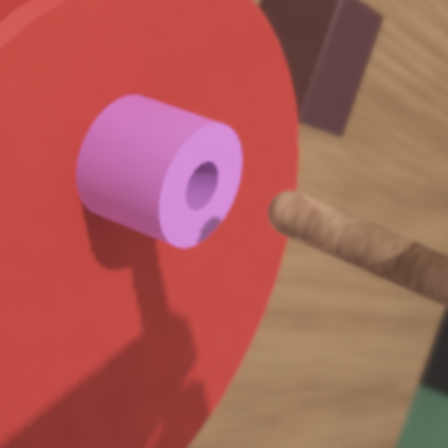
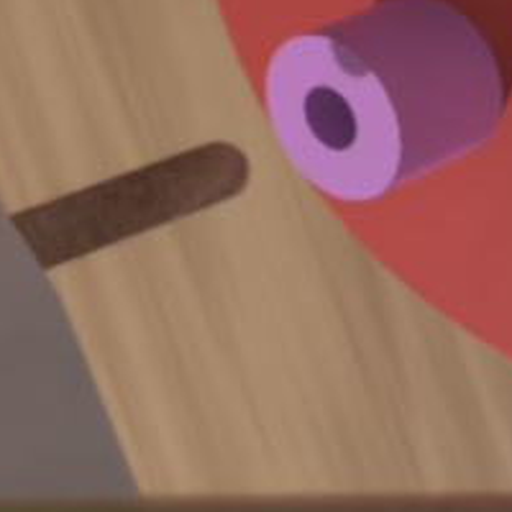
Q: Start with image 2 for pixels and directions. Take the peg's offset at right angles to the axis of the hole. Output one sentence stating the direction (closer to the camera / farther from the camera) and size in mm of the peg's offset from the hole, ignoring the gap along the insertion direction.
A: The peg is 1 mm farther from the camera.

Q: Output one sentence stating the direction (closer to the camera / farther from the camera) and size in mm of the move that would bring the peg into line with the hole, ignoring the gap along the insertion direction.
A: Move it 1 mm closer to the camera.

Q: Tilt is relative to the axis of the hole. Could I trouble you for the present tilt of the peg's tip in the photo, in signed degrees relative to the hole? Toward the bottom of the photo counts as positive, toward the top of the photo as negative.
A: +3°

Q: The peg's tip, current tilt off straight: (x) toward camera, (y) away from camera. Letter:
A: y

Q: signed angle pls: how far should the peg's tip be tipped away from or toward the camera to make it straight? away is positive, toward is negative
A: -3°

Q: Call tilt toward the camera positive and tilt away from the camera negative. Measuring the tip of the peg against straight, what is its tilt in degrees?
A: -3°
